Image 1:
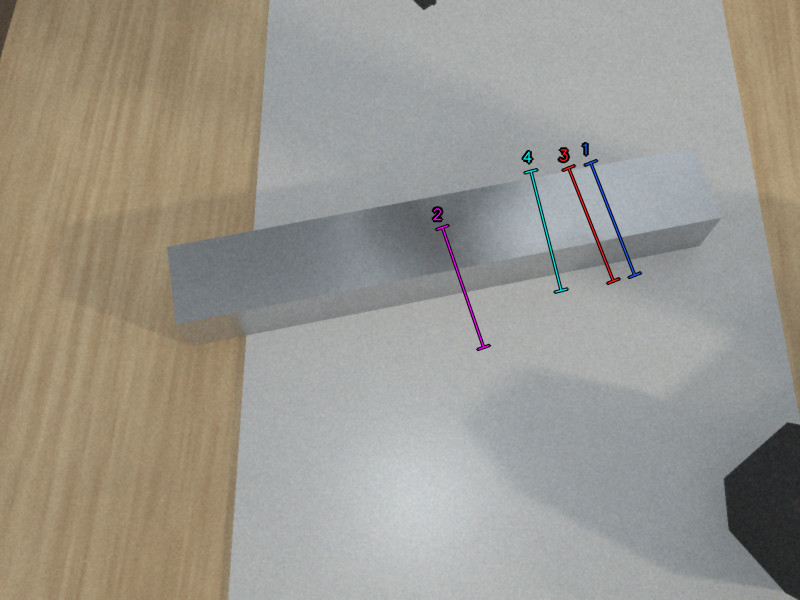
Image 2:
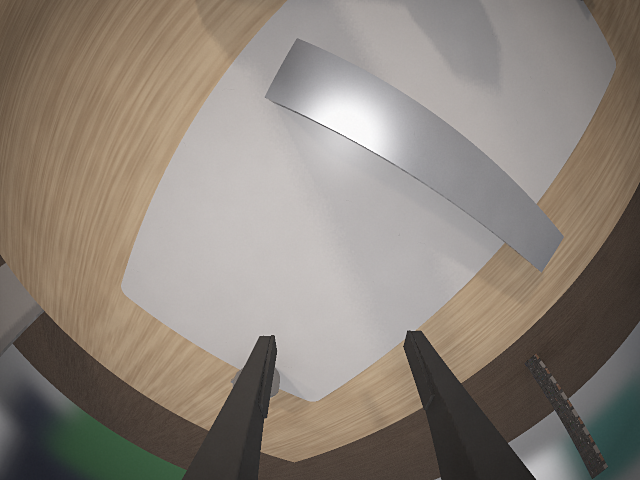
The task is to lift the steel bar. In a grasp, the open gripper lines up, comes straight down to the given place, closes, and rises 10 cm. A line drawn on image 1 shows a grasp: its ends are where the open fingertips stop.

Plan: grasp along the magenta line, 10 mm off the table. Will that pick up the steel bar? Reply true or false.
false
